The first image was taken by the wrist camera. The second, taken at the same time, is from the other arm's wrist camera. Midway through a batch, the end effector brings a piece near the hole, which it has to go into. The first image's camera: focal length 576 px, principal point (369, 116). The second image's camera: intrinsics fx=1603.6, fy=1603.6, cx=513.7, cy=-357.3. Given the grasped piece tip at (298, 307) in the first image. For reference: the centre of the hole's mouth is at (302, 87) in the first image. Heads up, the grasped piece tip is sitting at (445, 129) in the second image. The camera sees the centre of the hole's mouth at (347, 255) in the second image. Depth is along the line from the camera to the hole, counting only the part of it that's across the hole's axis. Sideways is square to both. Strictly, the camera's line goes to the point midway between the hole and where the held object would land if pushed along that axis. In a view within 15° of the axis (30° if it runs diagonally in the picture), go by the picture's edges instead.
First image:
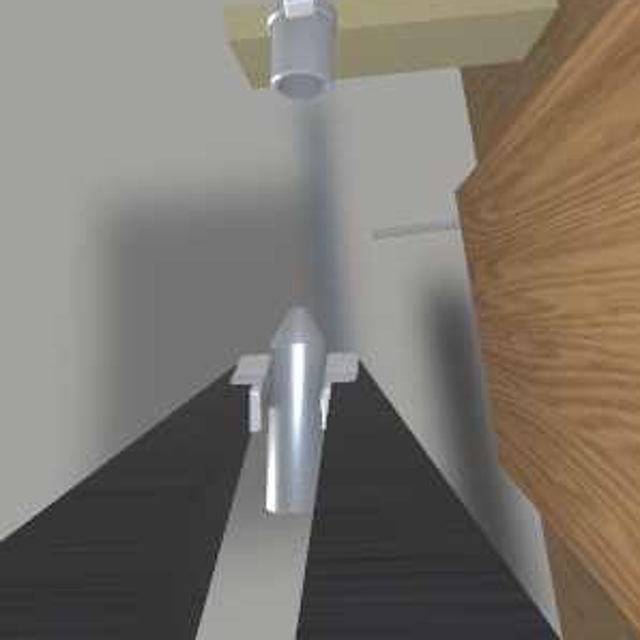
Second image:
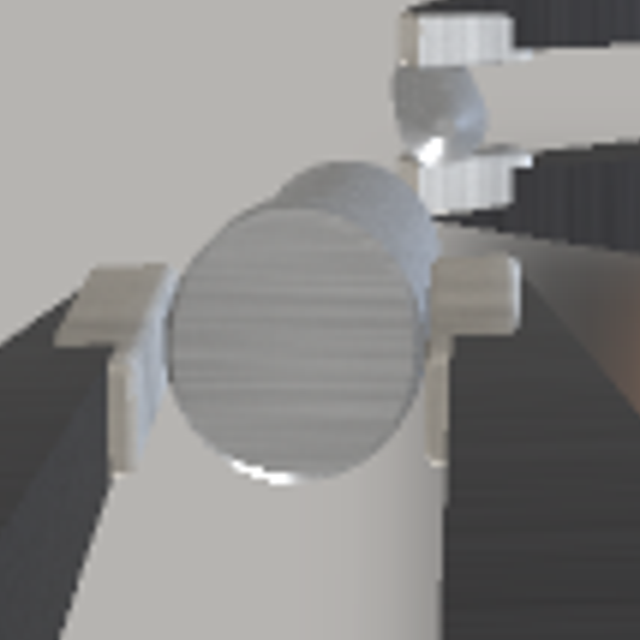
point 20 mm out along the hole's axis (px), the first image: (302, 157)
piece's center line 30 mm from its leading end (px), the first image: (296, 466)
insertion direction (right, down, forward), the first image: [-0.05, -0.89, 0.46]
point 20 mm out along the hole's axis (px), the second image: (381, 199)
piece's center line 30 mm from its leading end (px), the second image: (433, 92)
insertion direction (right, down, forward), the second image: [-0.07, -0.10, -0.99]
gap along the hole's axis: 56.2 mm
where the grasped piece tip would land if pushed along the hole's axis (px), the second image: (375, 259)
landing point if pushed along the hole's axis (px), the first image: (300, 82)

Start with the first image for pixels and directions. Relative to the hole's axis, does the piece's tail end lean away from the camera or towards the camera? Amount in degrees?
away, 9.7°

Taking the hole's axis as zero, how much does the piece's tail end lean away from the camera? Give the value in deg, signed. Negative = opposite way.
+9.7

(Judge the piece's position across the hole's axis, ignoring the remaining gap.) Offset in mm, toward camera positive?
2.5 mm

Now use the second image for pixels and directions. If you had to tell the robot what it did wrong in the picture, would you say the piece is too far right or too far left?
I'd say it's too far right.

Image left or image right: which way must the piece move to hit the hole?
Image left
